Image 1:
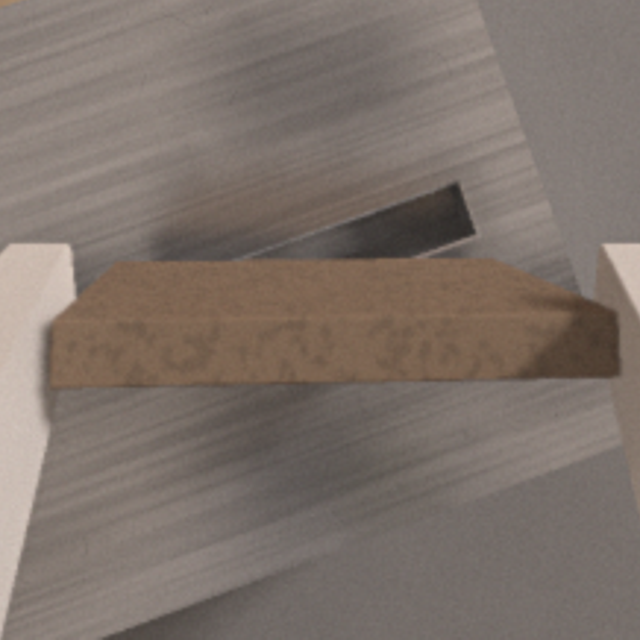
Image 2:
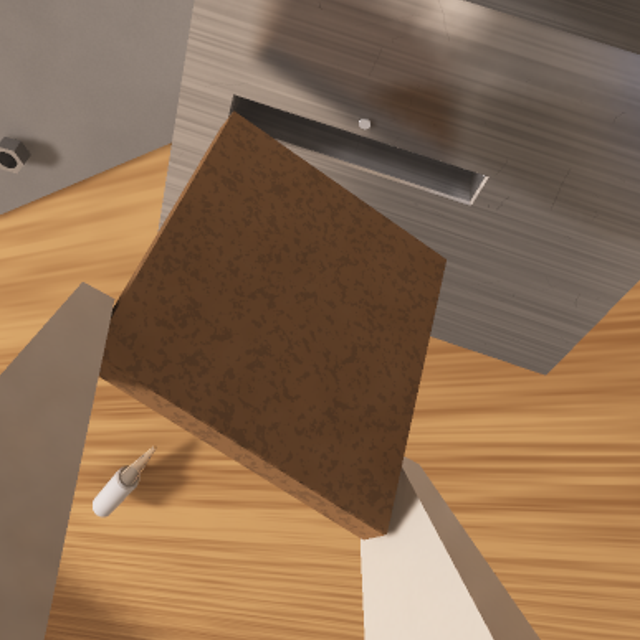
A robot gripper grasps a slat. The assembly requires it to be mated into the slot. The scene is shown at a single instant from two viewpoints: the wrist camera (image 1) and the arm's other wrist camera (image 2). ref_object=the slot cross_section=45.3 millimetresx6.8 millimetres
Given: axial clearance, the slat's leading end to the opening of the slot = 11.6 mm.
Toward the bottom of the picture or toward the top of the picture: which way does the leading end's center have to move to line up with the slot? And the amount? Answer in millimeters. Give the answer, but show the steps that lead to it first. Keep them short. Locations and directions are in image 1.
Leading end at x=306, y=281, slot at x=298, y=269
Gap along the axis ≈ 11.6 mm
Pushed straight in, it lands at x=307, y=264
Its miss has a component of 5.0 px toward the top of the picture
Scale that way ≈ 8.19 px/mm
Offset = 5.0 / 8.19 = 0.6 mm
=> 0.6 mm down
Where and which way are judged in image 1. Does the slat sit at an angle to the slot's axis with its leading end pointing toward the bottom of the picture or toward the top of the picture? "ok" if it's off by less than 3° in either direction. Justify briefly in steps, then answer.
Leading end at x=306, y=281
30 mm back along its center line: x=325, y=318
If it were straight, that would be at x=304, y=342
The difference has a component of 24.1 px toward the top of the picture
At about 11.47 px/mm, that's 24.1 / 11.47 = 2.1 mm
Its back end leans asin(2.1 / 30) = 4° that way, so its leading end points toward the bottom of the picture
=> down
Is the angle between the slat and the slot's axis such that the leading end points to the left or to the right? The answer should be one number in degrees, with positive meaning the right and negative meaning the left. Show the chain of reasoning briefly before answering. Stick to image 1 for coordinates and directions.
Leading end at x=306, y=281
30 mm back along its center line: x=325, y=318
If it were straight, that would be at x=304, y=342
The difference has a component of 20.9 px to the right
At about 11.12 px/mm, that's 20.9 / 11.12 = 1.9 mm
Its back end leans asin(1.9 / 30) = 4° that way, so its leading end points to the left
=> -4
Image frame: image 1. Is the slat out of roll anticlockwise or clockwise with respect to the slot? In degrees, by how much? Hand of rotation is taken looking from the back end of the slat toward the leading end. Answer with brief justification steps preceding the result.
Across its leading end, its midline runs from x=116, y=283 to x=492, y=279
Matched to the slot, that would run from x=124, y=349 to x=480, y=216
So it's rolled about 19° clockwise
=> 19° clockwise
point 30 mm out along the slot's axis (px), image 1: x=293, y=321
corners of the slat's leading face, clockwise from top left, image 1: x=116, y=261, x=491, y=257, x=492, y=300, x=115, y=306
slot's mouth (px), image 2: x=353, y=150
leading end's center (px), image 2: x=335, y=193
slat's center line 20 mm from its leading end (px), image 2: x=299, y=284
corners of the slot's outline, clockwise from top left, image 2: x=235, y=96, x=485, y=177, x=469, y=203, x=228, y=125
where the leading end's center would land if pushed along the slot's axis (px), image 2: x=346, y=149
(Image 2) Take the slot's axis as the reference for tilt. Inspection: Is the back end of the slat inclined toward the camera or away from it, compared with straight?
The back end is inclined 2° away from the camera.
